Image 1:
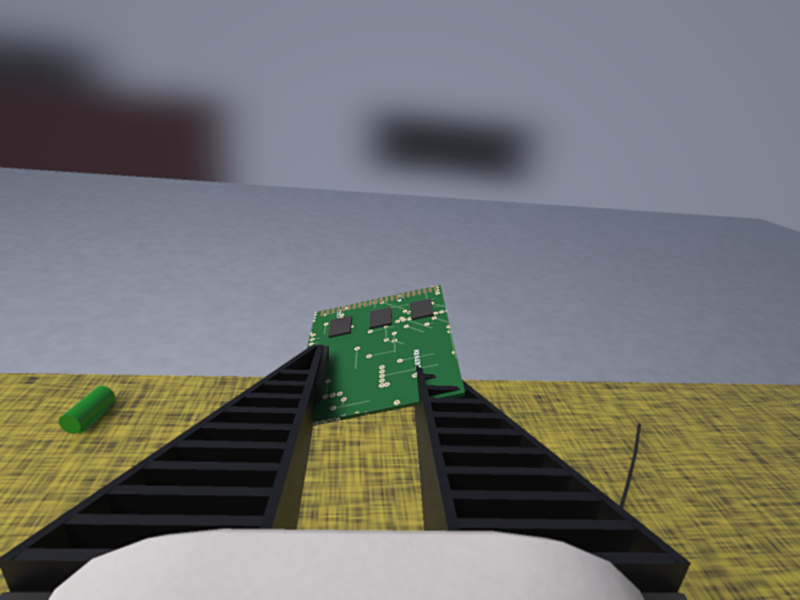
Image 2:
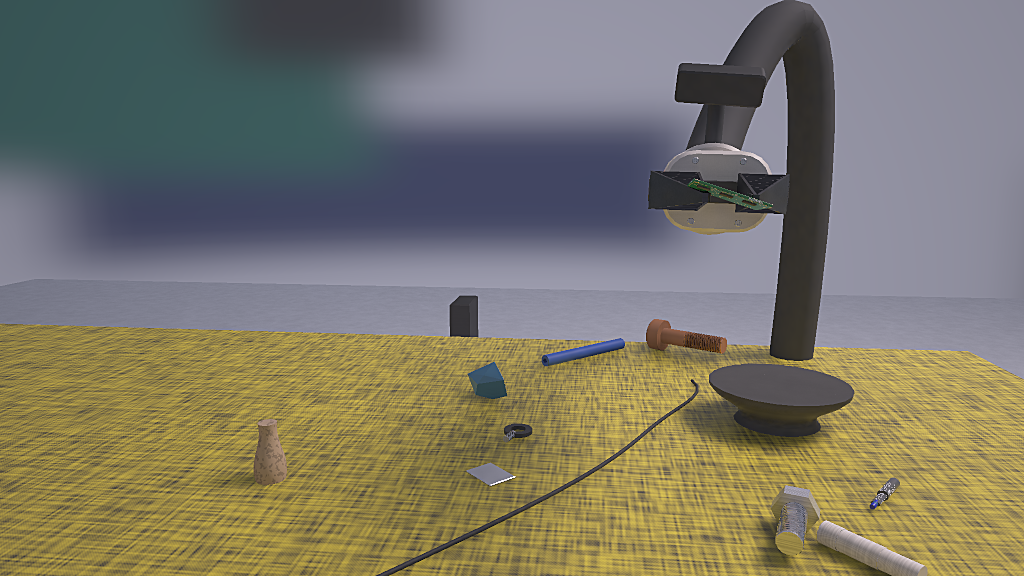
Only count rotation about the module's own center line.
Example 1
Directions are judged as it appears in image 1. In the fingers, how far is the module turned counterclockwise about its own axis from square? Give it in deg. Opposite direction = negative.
17
